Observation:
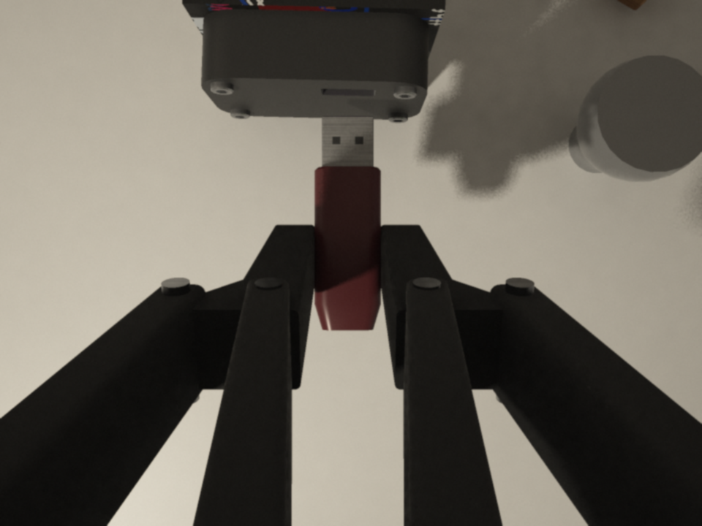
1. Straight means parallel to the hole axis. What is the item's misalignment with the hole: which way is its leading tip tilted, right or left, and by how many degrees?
Left, 1.6 degrees

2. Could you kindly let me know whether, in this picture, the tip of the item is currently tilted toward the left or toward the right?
The tip is tilted toward the left.
